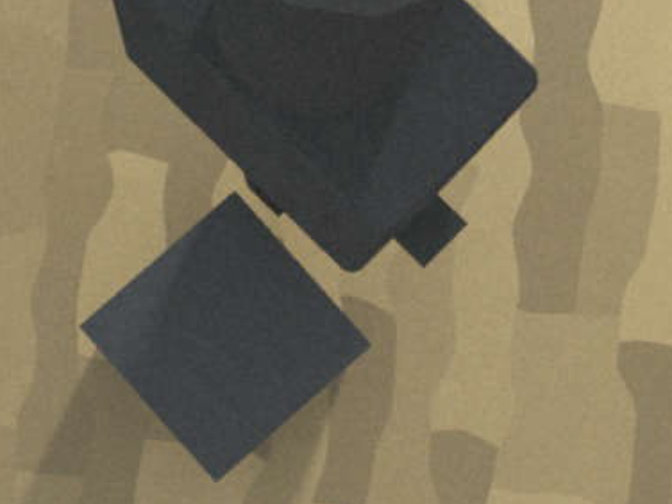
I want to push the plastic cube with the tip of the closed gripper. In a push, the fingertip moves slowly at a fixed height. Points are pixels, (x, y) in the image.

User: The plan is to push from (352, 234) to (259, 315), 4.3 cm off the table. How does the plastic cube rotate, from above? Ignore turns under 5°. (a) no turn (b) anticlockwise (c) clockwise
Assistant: a
